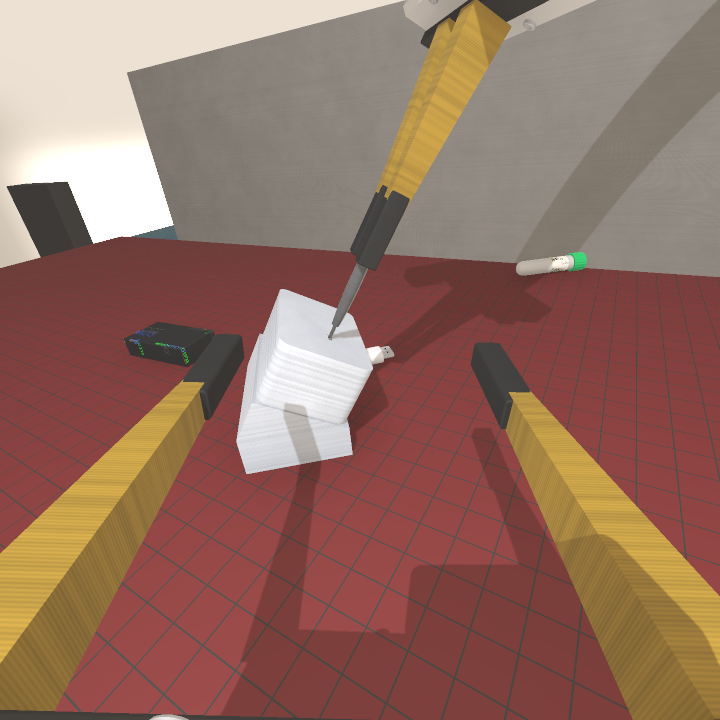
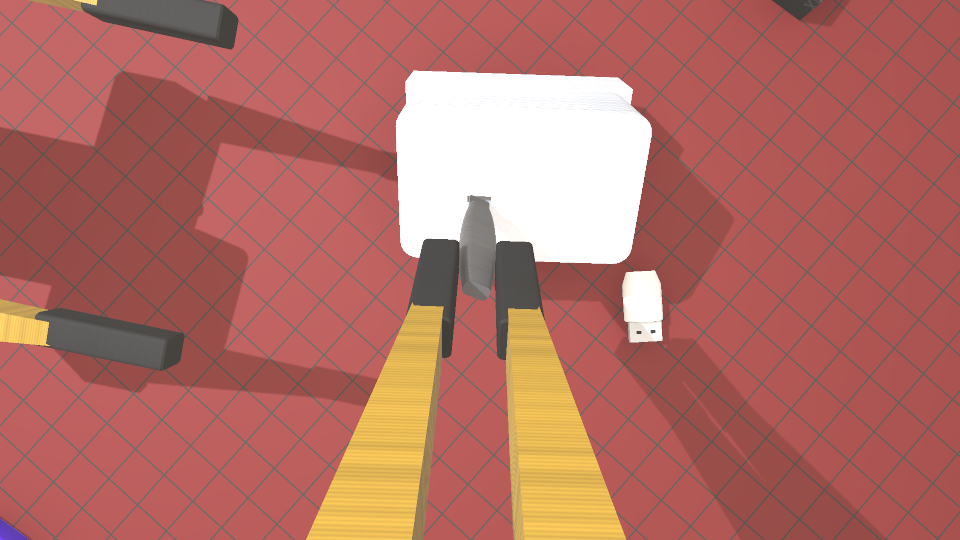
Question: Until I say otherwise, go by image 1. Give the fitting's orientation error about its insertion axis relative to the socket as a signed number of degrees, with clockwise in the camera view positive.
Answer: 22.4°
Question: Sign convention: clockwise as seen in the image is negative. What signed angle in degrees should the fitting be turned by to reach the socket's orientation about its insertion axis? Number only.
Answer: 22.4
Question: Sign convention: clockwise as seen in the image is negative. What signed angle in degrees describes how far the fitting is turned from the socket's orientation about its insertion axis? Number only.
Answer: -22.4
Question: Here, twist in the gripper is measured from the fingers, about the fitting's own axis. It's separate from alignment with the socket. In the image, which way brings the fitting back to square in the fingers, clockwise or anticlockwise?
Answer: anticlockwise
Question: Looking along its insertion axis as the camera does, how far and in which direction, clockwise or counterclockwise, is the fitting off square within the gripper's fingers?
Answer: It's 22.4° clockwise off square in the fingers.
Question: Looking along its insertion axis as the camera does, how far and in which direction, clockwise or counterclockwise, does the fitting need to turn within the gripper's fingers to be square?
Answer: It needs to turn 22.4° counterclockwise in the fingers.
